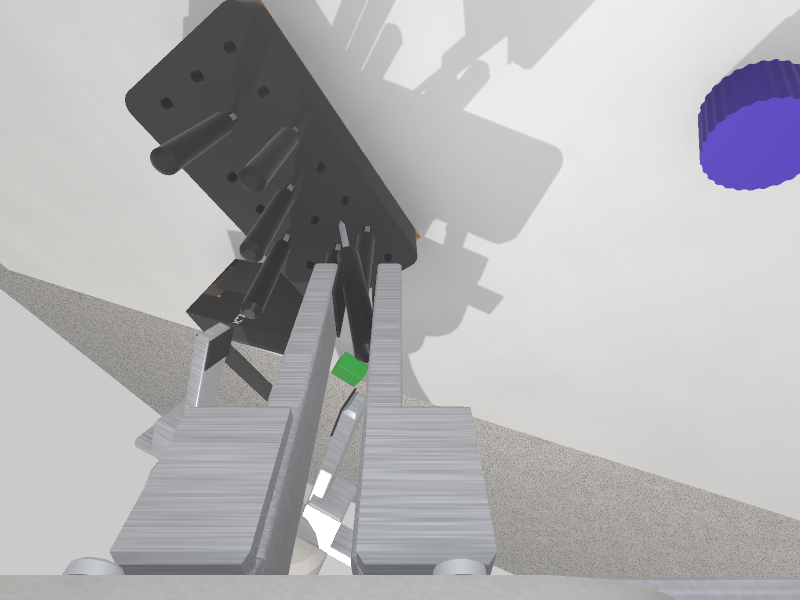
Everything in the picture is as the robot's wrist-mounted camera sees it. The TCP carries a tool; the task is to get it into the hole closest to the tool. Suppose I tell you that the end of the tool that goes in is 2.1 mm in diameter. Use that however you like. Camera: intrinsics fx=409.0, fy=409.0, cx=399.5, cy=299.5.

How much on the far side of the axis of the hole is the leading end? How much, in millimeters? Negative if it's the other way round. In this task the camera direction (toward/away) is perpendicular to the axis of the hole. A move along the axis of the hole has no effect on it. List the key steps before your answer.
Leading end at (340, 221), hole at (344, 200)
Gap along the axis ≈ 17.5 mm
Pushed straight in, it lands at (346, 201)
Its miss has a component of 0.6 px to the far side
Scale that way ≈ 2.43 px/mm
Offset = 0.6 / 2.43 = 0.2 mm
=> 0.2
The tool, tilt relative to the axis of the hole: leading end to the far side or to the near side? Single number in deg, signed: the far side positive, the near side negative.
-1
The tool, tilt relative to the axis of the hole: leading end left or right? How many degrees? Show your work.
Leading end at (340, 221)
50 mm back along its center line: (361, 317)
If it were straight, that would be at (317, 305)
The difference has a component of 45.9 px right
At about 3.94 px/mm, that's 45.9 / 3.94 = 11.6 mm
Its rear end leans asin(11.6 / 50) = 13° that way, so its leading end points left
=> Left, 13°
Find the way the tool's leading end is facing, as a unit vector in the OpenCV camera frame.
[-0.21, -0.65, 0.73]
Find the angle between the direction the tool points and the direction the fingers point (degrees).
14°
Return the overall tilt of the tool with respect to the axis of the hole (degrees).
14°
